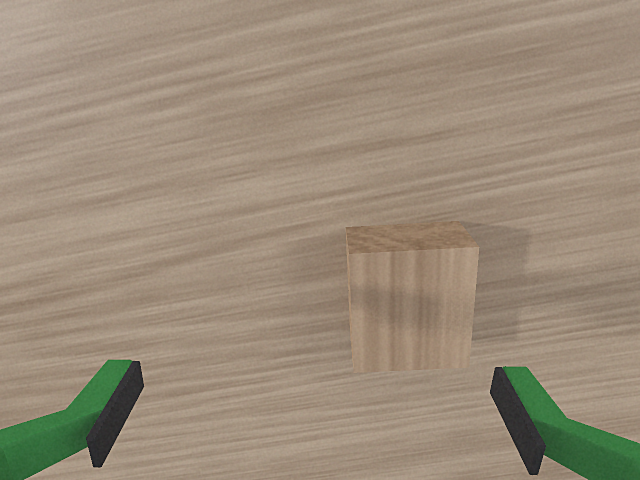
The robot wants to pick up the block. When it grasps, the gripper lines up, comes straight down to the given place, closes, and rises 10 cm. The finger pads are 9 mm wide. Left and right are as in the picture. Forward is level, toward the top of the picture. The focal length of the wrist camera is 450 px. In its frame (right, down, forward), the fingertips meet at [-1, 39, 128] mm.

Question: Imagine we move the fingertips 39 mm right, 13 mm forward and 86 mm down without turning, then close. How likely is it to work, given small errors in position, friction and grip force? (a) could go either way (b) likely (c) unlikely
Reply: a

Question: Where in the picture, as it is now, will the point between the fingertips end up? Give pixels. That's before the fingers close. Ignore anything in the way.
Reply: [407, 223]

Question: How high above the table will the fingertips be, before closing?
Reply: 6 mm
